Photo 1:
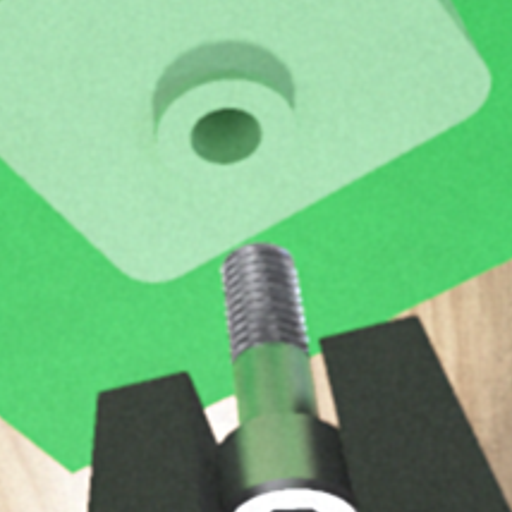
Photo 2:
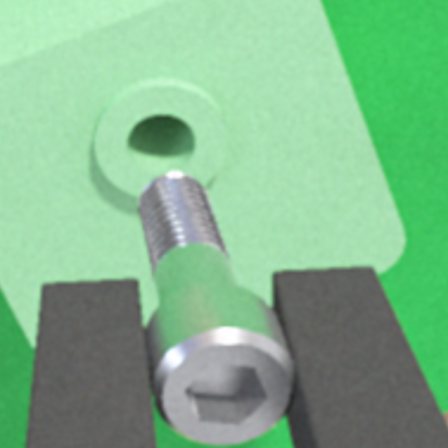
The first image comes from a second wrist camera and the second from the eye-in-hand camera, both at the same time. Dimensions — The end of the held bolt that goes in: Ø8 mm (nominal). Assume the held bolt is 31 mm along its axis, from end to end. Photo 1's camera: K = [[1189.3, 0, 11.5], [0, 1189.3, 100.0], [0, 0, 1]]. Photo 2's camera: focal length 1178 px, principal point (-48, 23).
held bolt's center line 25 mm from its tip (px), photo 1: (285, 466)

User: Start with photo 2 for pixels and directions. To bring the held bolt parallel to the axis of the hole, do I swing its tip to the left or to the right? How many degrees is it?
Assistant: right, 3 deg

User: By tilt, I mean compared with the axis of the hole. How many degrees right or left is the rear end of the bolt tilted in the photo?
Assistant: 3° right.
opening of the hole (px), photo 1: (226, 136)
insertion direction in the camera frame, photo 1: [0.02, -0.59, 0.81]
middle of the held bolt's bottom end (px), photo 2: (172, 201)
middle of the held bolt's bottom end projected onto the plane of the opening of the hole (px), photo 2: (158, 118)
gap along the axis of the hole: 18.3 mm

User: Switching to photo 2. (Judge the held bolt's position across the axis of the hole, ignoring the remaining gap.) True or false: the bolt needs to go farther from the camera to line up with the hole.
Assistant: True

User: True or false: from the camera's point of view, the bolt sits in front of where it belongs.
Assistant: True
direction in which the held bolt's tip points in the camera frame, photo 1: [0.06, -0.63, 0.78]
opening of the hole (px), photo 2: (161, 143)
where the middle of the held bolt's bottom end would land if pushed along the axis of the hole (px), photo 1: (235, 158)

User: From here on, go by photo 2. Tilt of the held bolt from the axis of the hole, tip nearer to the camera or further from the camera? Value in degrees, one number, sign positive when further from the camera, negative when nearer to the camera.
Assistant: 2

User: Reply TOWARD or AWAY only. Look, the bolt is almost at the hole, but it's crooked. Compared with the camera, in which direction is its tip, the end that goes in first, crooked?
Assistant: AWAY
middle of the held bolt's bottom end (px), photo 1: (257, 265)
